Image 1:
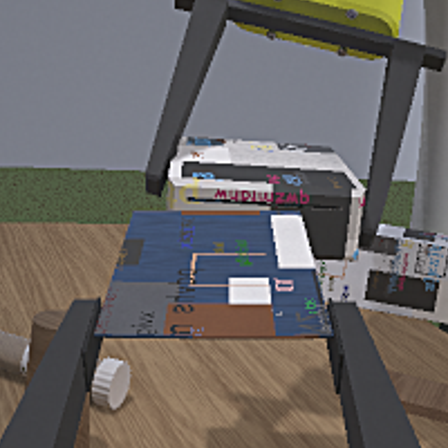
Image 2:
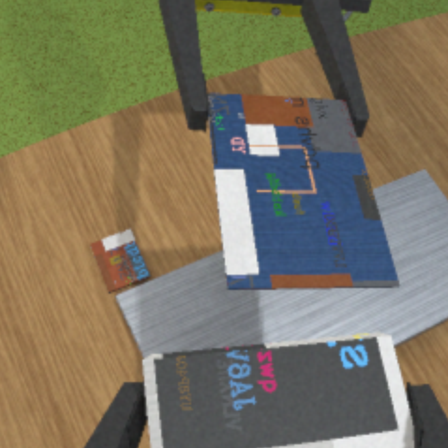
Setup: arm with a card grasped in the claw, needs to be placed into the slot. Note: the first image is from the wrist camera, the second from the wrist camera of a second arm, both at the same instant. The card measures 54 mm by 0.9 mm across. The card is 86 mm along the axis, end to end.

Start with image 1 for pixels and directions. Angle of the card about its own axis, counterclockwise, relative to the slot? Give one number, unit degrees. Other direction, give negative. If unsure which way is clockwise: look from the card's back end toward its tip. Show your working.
Across its tip, its midline runs from (138, 211) to (295, 211)
Matched to the slot, that would run from (138, 205) to (295, 216)
So it's rolled about 4° counterclockwise
So: 4
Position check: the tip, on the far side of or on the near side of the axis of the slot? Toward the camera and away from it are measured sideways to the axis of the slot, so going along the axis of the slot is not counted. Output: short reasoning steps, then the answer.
Image 1: tip at (216, 211), slot at (265, 204)
Image 2: tip at (317, 288), slot at (268, 349)
Let g be the gap along the axis, d the offset away from image 1's camera, and s the offset to the right in image 1
s ≈ -16.6 mm
In image 1 it looks -2.5 mm out along the axis: 0.28 g + 0.96 d + 0.1 s = -2.5
In image 2 it looks 15.5 mm out along the axis: 0.92 g - 0.35 d + 0.17 s = 15.5
Solving: g = 17.6 mm, d = -6.0 mm
So: Near side
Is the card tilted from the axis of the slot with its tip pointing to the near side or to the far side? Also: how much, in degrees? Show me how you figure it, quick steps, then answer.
Tip at (216, 211)
50 mm back along its center line: (215, 273)
If it were straight, that would be at (221, 263)
The difference has a component of 8.9 px to the far side
At about 3.55 px/mm, that's 8.9 / 3.55 = 2.5 mm
Its back end leans asin(2.5 / 50) = 3° that way, so its tip points to the near side
So: Near side, 3 deg
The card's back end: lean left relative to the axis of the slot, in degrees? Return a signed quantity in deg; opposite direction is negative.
3
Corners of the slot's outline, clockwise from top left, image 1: (190, 197), (340, 206), (339, 210), (189, 201)
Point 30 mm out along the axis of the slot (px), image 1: (273, 229)
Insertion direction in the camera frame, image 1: [-0.04, -0.26, 0.96]
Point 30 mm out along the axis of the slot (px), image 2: (253, 259)
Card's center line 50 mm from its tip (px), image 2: (291, 165)
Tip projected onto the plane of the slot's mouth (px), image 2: (328, 341)
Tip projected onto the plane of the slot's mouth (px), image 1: (215, 197)
